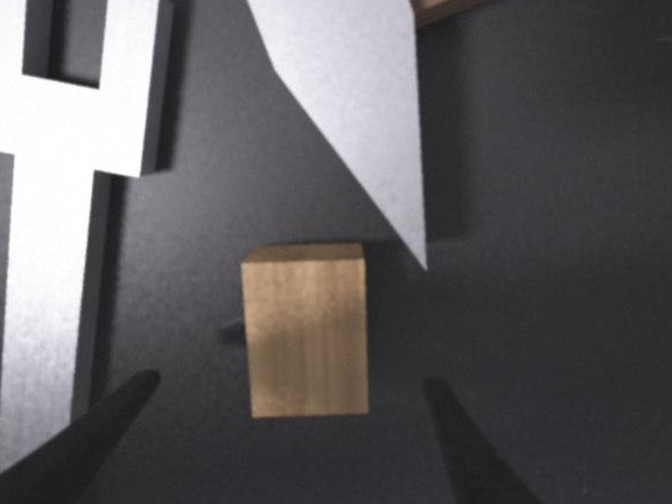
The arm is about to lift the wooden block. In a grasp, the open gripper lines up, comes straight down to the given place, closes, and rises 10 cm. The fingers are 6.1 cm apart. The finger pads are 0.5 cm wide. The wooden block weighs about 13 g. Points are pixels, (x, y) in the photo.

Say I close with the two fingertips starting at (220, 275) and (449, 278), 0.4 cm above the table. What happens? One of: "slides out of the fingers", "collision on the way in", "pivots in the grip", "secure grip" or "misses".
secure grip
